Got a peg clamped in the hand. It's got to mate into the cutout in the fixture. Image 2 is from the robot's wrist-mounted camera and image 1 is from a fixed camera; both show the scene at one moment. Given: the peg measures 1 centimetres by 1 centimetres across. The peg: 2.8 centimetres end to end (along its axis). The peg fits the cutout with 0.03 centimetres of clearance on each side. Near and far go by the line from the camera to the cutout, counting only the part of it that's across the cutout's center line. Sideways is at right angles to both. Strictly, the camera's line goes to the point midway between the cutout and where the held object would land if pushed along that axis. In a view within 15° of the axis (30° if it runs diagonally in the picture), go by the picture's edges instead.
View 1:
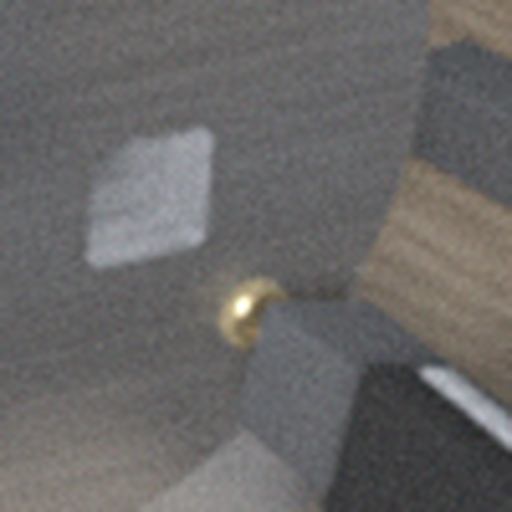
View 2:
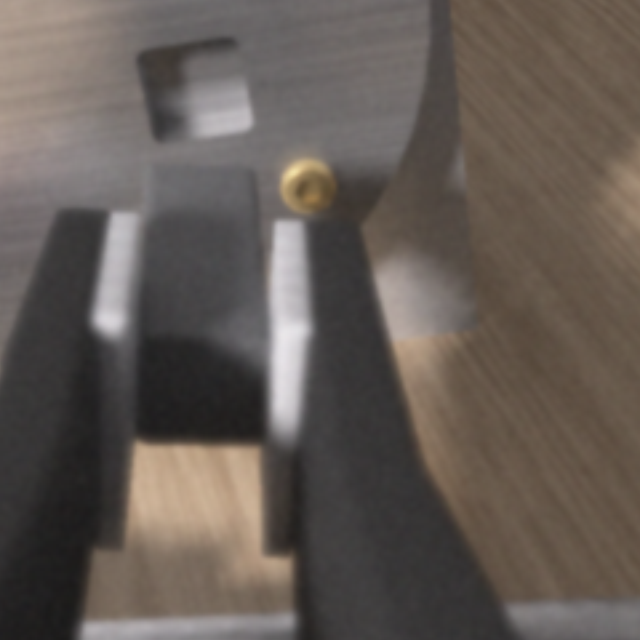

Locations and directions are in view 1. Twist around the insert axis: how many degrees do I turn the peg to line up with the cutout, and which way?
12°, counterclockwise

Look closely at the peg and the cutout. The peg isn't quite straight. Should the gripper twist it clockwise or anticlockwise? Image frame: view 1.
anticlockwise

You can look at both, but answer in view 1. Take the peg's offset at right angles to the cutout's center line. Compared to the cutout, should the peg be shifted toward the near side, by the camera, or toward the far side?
Toward the near side, 2.3 mm.

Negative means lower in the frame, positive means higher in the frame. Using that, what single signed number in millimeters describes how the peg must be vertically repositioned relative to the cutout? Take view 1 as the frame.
+2.1 mm

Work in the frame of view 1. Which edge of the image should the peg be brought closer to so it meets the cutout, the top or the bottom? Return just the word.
top

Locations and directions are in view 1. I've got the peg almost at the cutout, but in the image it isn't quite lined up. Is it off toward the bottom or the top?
bottom
